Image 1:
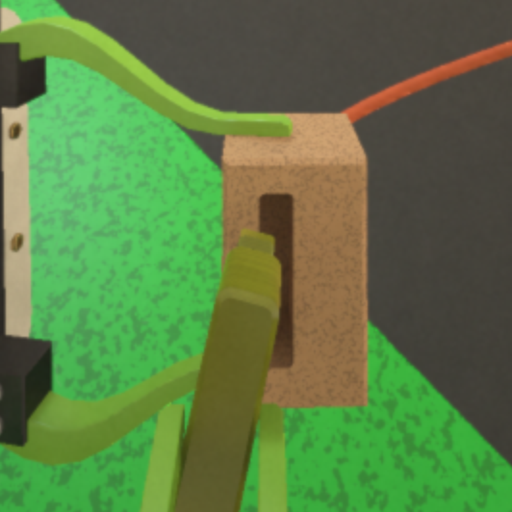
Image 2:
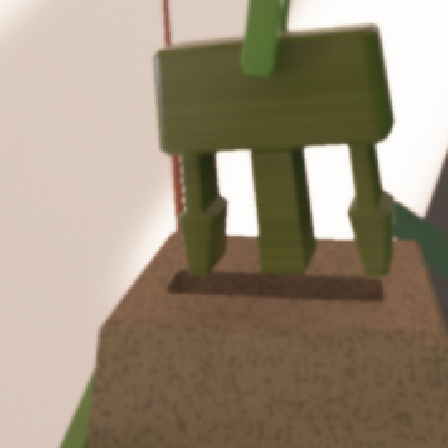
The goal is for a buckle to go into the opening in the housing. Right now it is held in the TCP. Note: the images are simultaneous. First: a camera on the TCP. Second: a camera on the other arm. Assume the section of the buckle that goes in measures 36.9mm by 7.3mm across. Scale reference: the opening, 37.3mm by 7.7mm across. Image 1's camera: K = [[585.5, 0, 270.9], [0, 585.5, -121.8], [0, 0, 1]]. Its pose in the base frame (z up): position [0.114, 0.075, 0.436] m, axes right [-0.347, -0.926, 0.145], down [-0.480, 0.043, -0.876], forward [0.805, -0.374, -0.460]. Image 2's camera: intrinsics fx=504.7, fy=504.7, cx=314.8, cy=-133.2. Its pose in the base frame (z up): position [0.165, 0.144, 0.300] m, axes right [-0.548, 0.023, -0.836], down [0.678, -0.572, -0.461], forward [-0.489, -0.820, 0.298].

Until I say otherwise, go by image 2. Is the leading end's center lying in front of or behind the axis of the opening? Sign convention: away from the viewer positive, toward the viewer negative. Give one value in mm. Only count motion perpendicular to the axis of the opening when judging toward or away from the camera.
-8.0
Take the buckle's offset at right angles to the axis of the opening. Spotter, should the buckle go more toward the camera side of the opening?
No
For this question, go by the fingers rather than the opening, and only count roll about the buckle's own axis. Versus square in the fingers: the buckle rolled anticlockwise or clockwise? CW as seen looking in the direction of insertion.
clockwise
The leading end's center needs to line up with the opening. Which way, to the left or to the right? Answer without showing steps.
left
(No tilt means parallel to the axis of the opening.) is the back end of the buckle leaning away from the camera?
no
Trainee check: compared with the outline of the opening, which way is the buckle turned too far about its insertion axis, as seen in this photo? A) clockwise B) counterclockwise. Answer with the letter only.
A
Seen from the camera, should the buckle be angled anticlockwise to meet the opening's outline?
Yes
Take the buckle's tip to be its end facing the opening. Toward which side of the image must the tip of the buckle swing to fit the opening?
Left
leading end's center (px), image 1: (239, 317)
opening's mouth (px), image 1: (275, 280)
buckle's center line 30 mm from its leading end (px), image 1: (222, 418)
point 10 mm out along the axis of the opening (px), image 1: (277, 311)
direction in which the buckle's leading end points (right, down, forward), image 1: [0.04, 0.20, 0.98]
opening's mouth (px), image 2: (276, 285)
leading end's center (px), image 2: (290, 262)
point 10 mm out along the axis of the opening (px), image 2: (278, 219)
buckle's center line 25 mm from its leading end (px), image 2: (271, 100)
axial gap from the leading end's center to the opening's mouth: 6.8 mm
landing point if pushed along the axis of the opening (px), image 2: (289, 312)
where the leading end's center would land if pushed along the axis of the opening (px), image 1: (240, 295)
